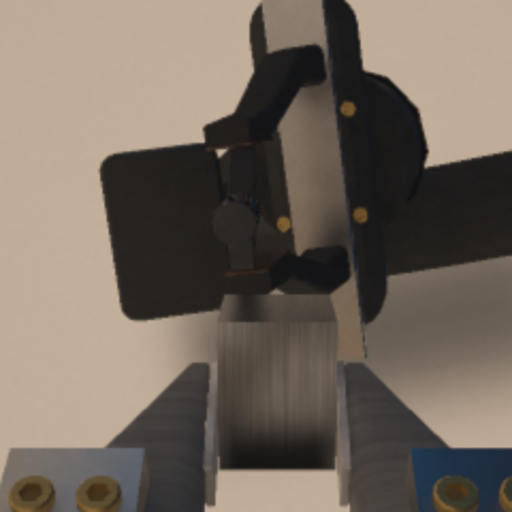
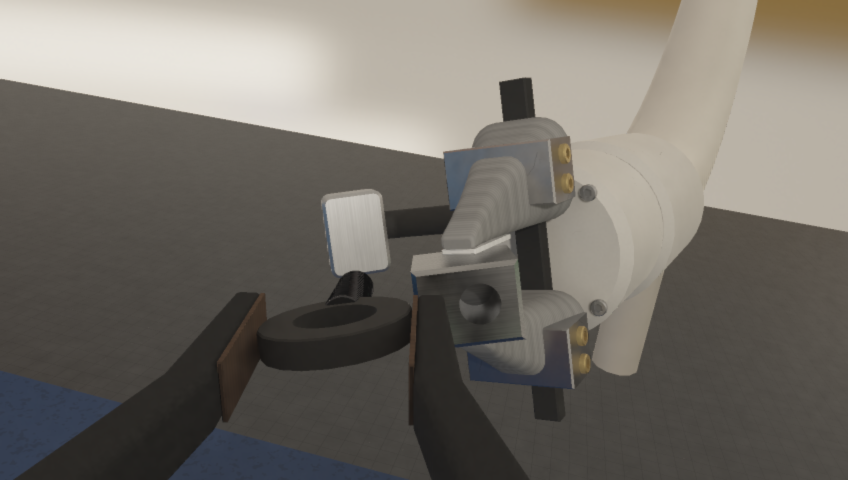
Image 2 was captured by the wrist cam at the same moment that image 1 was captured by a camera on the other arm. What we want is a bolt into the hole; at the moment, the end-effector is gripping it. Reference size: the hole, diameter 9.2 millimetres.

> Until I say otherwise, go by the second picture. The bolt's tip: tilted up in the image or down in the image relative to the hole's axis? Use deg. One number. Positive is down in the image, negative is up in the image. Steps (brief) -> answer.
Tip at (355, 287)
30 mm back along its center line: (339, 324)
If it were straight, that would be at (336, 324)
The difference has a component of 0.0 px down in the image
At about 5.67 px/mm, that's 0.0 / 5.67 = 0.0 mm
Its rear end leans asin(0.0 / 30) = 0° that way
=> 0

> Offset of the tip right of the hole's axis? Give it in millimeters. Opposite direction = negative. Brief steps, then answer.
Tip at (355, 287), hole at (480, 304)
Gap along the axis ≈ 0.2 mm
Pushed straight in, it lands at (356, 287)
Its miss has a component of 124.3 px left
Scale that way ≈ 4.59 px/mm
Offset = 124.3 / 4.59 = 27.1 mm
=> -27.1

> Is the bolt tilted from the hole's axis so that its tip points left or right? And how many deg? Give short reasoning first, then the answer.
Tip at (355, 287)
30 mm back along its center line: (339, 324)
If it were straight, that would be at (336, 324)
The difference has a component of 3.1 px right
At about 5.81 px/mm, that's 3.1 / 5.81 = 0.5 mm
Its rear end leans asin(0.5 / 30) = 1° that way, so its tip points left
=> 1° left

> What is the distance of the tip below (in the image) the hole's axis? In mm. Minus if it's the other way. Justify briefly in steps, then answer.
Tip at (355, 287), hole at (480, 304)
Gap along the axis ≈ 0.2 mm
Pushed straight in, it lands at (356, 287)
Its miss has a component of 16.7 px up in the image
Scale that way ≈ 4.5 px/mm
Offset = 16.7 / 4.5 = 3.7 mm
=> -3.7
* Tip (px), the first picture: (234, 223)
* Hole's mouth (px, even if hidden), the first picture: (275, 372)
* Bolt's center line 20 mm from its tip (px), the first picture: (239, 213)
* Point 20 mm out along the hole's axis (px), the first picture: (275, 344)
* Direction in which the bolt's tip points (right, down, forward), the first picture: [0.00, 0.18, -0.98]
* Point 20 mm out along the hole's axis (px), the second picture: (488, 329)
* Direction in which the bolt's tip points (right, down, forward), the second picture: [-0.01, -0.12, 0.99]
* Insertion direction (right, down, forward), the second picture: [0.00, -0.12, 0.99]
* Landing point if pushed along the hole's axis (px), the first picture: (234, 223)

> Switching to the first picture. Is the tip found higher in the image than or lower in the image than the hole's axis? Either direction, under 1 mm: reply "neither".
Higher
